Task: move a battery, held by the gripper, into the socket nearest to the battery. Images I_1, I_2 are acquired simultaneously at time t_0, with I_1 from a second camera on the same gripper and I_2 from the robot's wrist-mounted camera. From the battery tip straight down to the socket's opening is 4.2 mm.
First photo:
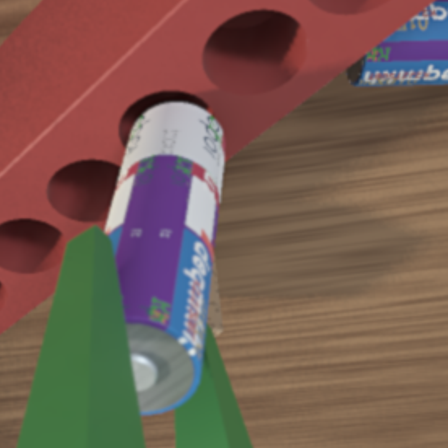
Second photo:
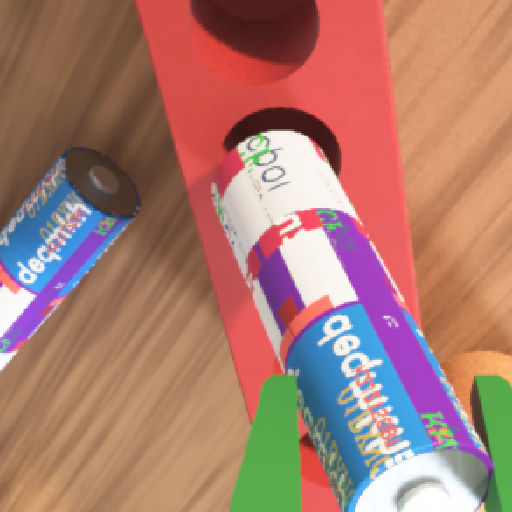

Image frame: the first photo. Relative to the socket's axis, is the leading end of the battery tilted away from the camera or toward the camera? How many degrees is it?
15 degrees away
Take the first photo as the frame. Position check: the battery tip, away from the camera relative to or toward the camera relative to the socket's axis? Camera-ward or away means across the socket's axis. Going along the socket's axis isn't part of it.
away
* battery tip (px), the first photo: [177, 145]
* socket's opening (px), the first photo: [166, 128]
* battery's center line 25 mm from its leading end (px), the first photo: [163, 215]
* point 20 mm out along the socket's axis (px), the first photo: [173, 203]
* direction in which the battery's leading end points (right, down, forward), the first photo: [0.20, -0.62, 0.76]
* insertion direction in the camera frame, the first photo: [0.02, -0.80, 0.60]
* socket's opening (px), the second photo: [280, 161]
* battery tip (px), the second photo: [269, 182]
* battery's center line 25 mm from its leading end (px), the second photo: [318, 284]
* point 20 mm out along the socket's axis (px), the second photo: [277, 239]
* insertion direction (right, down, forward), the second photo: [0.04, -0.72, 0.69]
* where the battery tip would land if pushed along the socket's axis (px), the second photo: [270, 166]
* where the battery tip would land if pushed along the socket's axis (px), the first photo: [175, 130]
